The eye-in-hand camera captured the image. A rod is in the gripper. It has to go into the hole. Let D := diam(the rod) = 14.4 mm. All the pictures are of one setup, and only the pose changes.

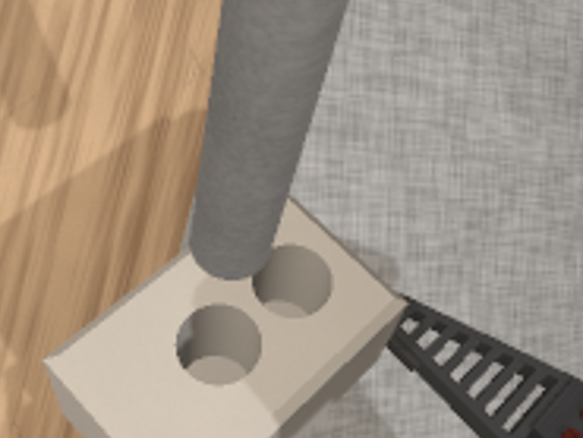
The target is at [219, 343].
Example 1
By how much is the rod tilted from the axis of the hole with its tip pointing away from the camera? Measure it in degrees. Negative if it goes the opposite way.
0.5
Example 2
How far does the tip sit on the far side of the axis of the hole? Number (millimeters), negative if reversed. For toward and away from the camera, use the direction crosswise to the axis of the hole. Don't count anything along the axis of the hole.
6.7
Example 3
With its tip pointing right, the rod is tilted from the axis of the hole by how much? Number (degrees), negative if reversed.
-3.2
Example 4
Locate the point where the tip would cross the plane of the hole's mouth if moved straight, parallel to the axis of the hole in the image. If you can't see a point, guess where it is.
[223, 313]

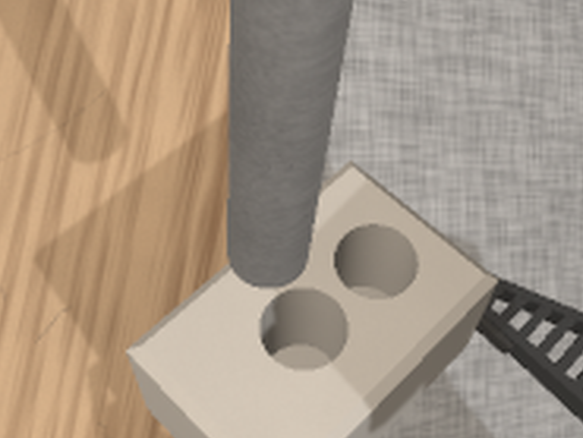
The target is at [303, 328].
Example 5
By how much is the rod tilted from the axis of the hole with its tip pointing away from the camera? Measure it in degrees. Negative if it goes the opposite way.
0.2
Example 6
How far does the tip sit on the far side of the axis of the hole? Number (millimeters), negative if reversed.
4.9
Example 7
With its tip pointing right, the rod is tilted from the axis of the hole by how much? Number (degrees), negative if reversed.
-3.0
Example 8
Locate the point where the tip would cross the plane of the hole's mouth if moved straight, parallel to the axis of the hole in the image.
[268, 304]

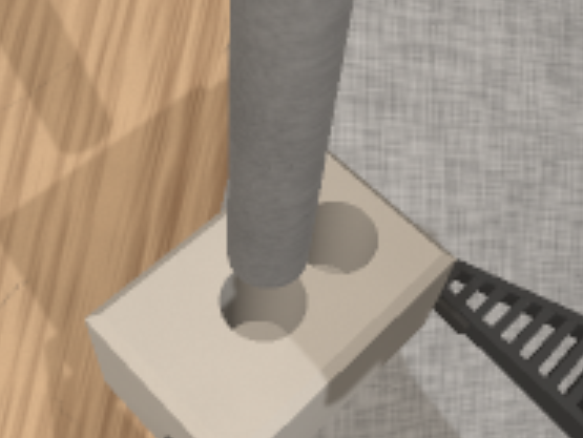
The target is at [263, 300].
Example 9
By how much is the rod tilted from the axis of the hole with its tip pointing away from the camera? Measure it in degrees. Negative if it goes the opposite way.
0.0
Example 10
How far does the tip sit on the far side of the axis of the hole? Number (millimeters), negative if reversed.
0.0
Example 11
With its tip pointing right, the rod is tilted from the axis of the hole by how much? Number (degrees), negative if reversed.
0.0
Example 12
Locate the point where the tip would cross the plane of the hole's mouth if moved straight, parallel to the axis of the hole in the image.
[263, 300]

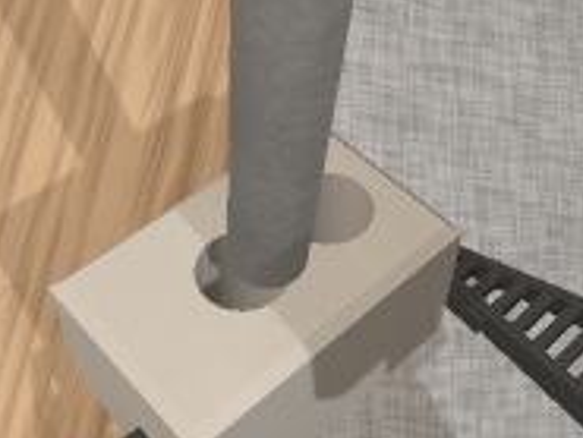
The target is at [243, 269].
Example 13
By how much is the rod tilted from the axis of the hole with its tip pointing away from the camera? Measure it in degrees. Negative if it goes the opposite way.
8.2
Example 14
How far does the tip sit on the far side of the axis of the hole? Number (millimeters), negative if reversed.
1.7
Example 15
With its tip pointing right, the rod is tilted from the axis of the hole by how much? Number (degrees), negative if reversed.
-3.2
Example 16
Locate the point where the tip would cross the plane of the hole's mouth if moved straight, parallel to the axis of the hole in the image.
[268, 260]

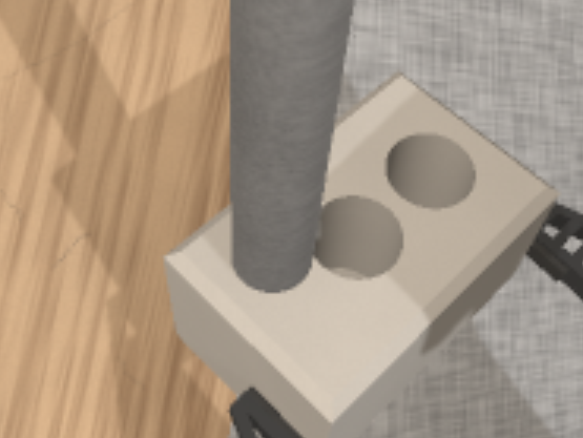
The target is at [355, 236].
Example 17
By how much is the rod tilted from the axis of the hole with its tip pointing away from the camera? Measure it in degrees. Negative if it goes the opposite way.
-0.8
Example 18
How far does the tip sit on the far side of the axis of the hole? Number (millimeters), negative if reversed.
-6.3
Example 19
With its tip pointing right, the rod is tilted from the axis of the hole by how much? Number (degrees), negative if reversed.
-0.8
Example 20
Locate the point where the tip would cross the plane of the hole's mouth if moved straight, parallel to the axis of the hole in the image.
[271, 256]

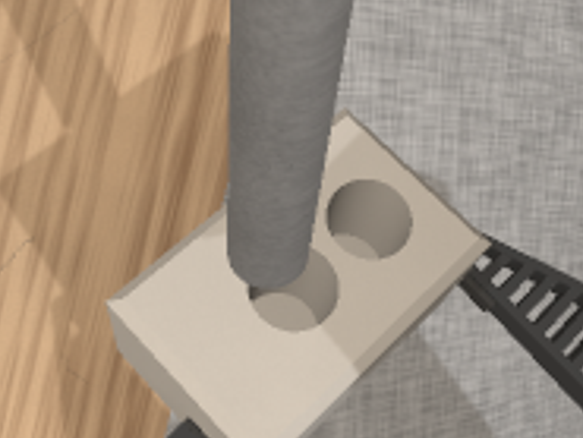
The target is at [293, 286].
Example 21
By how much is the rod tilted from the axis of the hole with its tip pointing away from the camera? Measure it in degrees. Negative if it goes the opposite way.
-6.1
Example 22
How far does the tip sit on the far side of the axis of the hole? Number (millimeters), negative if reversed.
1.0
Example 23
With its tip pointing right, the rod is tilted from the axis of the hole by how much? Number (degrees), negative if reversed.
4.1
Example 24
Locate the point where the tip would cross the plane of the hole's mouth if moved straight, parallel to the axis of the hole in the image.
[263, 273]

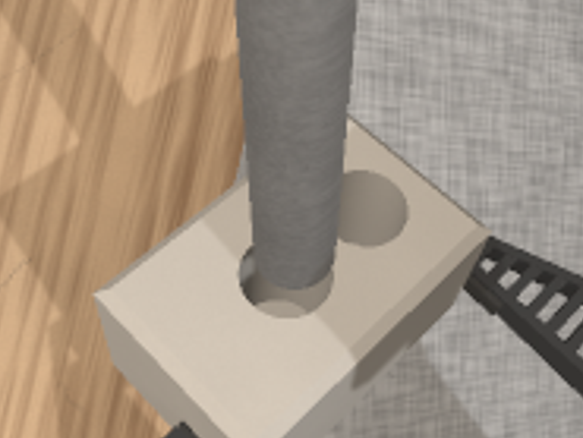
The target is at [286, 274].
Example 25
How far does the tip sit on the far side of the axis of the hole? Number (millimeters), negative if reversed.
1.4
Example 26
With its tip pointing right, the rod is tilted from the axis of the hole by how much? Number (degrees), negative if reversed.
3.8
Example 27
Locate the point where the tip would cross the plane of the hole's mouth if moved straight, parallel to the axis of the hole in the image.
[292, 268]

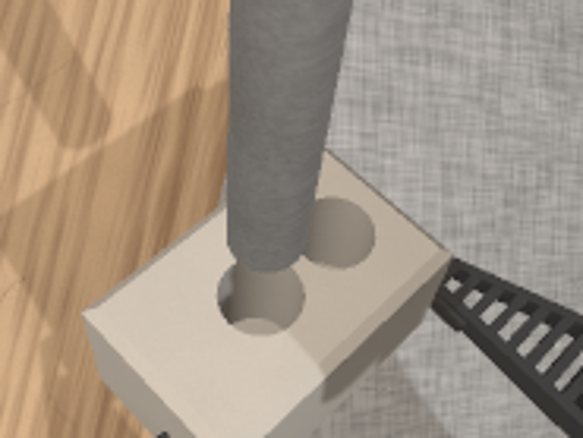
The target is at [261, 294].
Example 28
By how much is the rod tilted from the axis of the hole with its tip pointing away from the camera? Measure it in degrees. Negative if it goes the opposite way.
3.8
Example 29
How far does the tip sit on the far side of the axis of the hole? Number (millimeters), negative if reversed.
2.1
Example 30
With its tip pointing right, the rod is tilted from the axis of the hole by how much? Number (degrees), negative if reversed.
0.0
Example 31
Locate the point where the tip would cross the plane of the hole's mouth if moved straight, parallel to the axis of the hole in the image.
[261, 285]
